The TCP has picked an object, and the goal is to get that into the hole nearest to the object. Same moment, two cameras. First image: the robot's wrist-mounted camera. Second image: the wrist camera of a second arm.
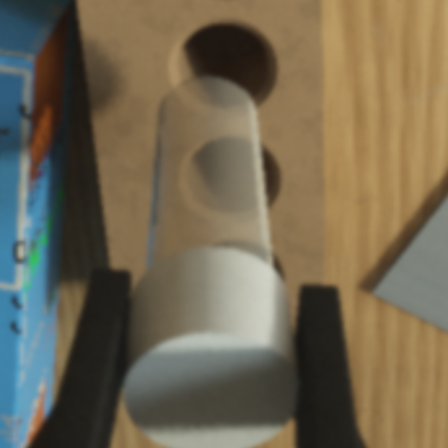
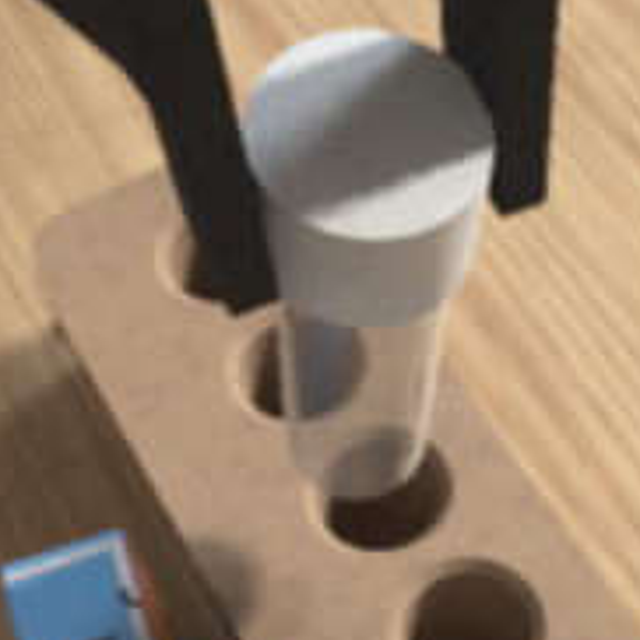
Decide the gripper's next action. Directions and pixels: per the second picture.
Tilt the object's back end 5 degrees to the left and 6 degrees away from the viewer, pivoting on its tip. Move the object 2 mm to the right and 2 mm away from the viewer. Then slide it straight in.

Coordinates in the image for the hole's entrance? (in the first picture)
(223, 69)

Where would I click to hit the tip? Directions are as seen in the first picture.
(206, 116)

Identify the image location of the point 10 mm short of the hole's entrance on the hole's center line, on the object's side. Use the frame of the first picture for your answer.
(221, 91)

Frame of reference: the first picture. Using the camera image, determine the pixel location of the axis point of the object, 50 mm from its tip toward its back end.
(210, 340)

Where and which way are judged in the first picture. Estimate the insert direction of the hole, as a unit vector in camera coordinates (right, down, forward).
[0.04, -0.41, 0.91]

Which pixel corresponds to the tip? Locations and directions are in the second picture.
(355, 438)

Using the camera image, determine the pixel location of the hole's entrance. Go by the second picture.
(378, 490)

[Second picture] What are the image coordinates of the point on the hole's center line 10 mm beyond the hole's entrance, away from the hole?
(372, 454)

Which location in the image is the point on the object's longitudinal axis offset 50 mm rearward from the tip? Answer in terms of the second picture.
(366, 193)

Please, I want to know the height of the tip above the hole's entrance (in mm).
18 mm

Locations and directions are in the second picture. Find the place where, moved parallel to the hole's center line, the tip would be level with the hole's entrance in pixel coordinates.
(367, 504)

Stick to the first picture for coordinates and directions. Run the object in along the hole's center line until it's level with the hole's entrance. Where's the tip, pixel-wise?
(211, 75)
